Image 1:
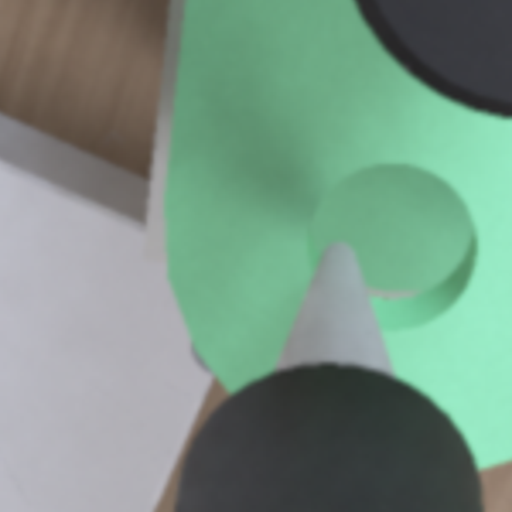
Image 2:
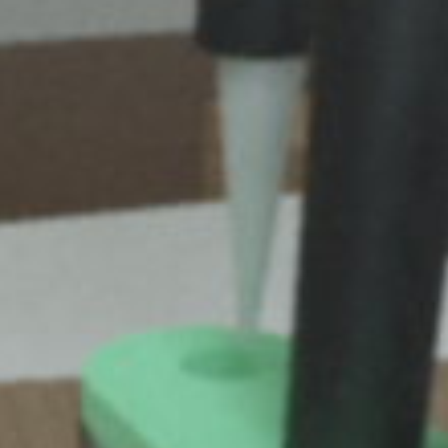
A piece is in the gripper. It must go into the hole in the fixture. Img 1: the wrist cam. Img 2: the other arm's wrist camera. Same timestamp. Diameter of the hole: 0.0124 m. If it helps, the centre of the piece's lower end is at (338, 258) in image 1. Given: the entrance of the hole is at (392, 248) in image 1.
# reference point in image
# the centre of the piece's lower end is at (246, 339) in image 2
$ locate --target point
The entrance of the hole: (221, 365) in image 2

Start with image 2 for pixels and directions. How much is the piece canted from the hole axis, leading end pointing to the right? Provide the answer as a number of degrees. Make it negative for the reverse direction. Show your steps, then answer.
Leading end at (246, 339)
30 mm back along its center line: (257, 126)
If it were straight, that would be at (259, 126)
The difference has a component of 2.4 px to the left
At about 7.4 px/mm, that's 2.4 / 7.4 = 0.3 mm
Its tail end leans asin(0.3 / 30) = 1° that way, so its leading end points to the right
So: 1
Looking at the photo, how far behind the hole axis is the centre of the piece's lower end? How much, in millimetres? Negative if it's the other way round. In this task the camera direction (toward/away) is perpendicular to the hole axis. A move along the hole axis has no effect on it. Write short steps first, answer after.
Image 2: leading end at (246, 339), hole at (221, 365)
Image 1: leading end at (338, 258), hole at (392, 248)
Let g be the gap along the axis, d the offset away from image 2's camera, and s the offset to the right in image 2
s ≈ 3.4 mm
In image 2 it looks 3.8 mm out along the axis: 0.94 g + 0.35 d = 3.8
In image 1 it looks 0.6 mm out along the axis: 0.32 g + 0.76 d - 0.57 s = 0.6
Solving: g = 3.3 mm, d = 1.9 mm
So: 1.9
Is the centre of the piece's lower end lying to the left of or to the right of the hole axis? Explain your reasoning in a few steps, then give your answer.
Leading end at (246, 339), hole at (221, 365)
Gap along the axis ≈ 3.3 mm
Pushed straight in, it lands at (245, 361)
Its miss has a component of 23.2 px to the right
Scale that way ≈ 6.85 px/mm
Offset = 23.2 / 6.85 = 3.4 mm
So: right
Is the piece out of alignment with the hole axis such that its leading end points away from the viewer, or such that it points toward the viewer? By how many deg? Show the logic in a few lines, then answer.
If it were straight, the piece would be seen about 70° from end-on
It's seen about 71° from end-on
Its tail end leans 71 - 70 = 1° away from the viewer, so its leading end points toward the viewer
So: toward, 1 degree
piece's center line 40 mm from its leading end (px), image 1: (330, 502)
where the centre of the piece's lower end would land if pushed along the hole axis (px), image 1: (339, 242)
